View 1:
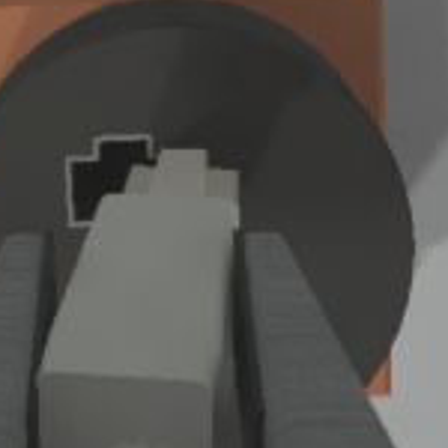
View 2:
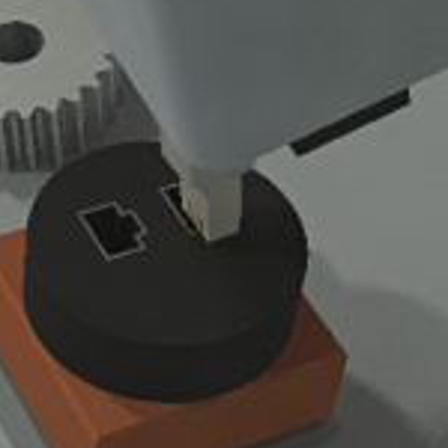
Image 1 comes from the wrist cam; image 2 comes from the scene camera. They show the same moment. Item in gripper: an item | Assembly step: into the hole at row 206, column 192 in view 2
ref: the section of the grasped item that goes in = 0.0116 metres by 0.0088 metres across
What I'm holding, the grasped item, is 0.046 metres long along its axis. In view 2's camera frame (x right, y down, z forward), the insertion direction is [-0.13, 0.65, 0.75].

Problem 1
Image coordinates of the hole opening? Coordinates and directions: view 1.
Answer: (125, 189)

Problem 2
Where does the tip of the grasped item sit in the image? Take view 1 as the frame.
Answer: (185, 194)

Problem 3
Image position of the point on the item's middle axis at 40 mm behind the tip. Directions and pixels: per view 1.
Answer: (134, 413)

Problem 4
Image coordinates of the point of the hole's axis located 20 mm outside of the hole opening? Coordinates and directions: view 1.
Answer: (122, 259)

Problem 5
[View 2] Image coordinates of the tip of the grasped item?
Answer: (210, 220)

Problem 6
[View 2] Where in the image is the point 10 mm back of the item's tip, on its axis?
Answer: (209, 180)

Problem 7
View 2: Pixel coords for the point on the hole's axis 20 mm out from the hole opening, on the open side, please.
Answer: (204, 132)

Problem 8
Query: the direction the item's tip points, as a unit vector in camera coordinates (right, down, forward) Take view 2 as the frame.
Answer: [0.02, 0.71, 0.70]

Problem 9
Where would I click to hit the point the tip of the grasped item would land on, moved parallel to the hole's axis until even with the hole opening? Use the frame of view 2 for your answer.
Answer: (208, 229)

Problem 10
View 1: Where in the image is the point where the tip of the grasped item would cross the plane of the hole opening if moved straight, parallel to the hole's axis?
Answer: (184, 187)

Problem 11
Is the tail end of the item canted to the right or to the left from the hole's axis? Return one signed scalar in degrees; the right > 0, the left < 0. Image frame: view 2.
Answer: -9

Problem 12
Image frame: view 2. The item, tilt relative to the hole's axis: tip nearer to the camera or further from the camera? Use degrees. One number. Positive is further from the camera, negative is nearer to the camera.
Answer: -4

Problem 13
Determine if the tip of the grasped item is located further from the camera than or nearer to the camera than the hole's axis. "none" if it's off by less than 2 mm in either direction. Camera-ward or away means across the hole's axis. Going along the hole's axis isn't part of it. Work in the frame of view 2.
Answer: nearer

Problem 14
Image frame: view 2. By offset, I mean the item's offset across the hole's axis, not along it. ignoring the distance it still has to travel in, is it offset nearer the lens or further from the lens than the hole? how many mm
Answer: nearer the lens, 5.5 mm

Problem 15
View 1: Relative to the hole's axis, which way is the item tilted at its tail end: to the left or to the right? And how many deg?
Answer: left, 8°

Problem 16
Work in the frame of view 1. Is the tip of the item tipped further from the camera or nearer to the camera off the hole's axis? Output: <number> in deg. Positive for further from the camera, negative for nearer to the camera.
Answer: -5

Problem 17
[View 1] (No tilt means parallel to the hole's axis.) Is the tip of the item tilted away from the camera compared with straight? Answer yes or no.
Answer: no
